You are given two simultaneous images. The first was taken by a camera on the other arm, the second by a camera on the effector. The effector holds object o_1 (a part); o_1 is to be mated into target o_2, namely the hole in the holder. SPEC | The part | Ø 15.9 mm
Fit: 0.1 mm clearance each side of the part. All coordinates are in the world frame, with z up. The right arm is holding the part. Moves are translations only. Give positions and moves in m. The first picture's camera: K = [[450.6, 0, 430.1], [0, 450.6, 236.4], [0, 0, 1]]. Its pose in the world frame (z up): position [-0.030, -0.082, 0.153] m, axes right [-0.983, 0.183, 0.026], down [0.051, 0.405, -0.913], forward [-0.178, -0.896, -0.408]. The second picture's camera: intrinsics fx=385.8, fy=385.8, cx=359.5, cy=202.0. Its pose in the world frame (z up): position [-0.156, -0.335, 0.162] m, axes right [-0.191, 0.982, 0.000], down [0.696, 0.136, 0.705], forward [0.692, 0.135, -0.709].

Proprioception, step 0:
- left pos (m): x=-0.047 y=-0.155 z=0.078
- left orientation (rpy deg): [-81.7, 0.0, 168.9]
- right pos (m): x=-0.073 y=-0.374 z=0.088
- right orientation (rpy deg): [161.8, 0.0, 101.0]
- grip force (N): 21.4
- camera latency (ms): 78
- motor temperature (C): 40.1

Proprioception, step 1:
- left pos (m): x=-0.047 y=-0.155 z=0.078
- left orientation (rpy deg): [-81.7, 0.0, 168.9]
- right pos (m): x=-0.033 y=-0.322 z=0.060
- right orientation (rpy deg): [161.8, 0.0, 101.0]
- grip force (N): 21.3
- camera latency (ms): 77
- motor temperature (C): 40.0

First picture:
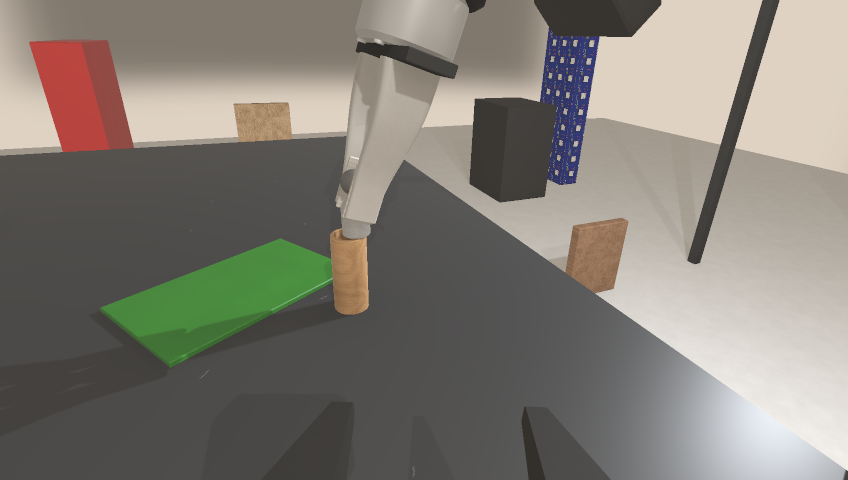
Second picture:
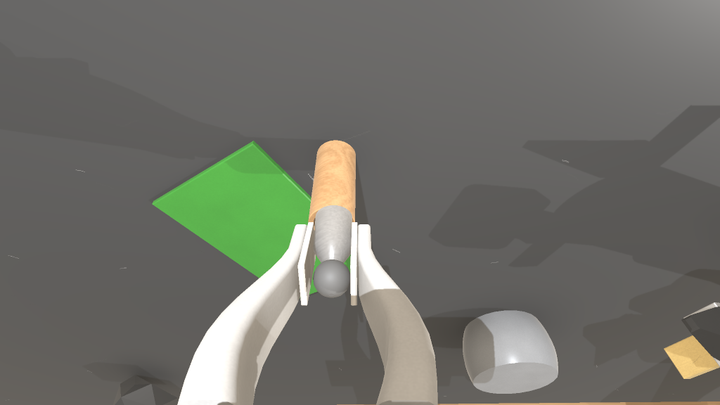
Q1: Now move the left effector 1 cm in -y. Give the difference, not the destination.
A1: x=0.000 y=-0.010 z=0.000

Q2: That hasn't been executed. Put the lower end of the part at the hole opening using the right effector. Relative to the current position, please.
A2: x=0.005 y=0.000 z=0.000
